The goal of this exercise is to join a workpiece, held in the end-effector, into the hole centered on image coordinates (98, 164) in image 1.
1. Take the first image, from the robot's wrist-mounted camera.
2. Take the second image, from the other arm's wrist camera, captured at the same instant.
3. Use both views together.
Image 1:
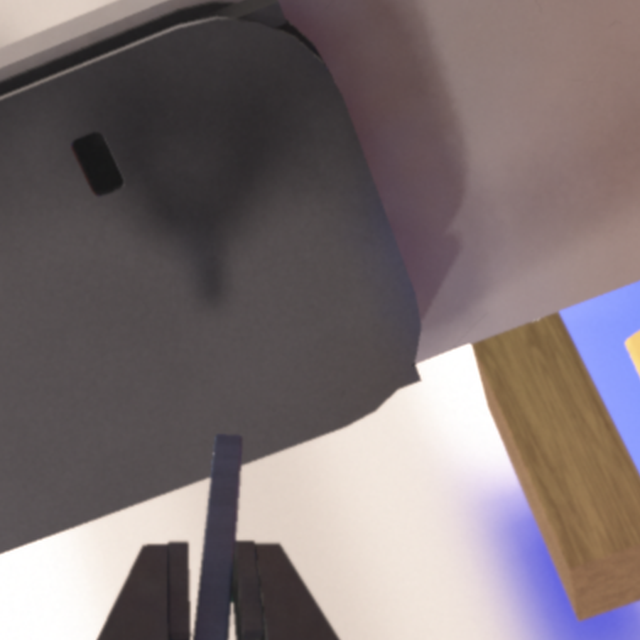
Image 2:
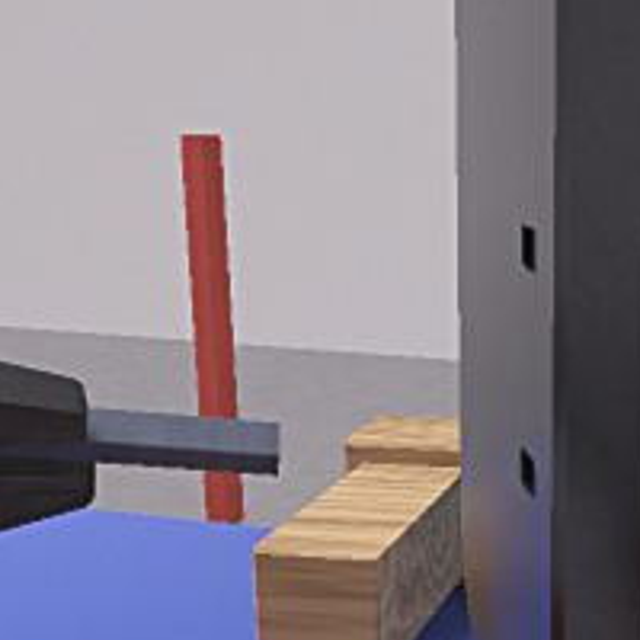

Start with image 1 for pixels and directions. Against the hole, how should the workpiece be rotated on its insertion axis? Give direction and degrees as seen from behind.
Anticlockwise 24°

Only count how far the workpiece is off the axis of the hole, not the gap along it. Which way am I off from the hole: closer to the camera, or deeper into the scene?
Deeper into the scene.

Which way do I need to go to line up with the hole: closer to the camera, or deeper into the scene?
Closer to the camera.

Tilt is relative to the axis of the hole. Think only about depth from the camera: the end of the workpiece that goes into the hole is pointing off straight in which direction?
Toward the camera

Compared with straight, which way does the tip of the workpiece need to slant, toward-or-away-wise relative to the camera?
Away from the camera

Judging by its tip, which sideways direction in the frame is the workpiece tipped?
Right

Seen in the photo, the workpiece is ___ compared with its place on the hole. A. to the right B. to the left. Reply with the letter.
A

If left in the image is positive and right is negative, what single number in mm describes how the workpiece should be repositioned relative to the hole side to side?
+18 mm

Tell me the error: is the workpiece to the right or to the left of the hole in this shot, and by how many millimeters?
To the right, 18 millimeters
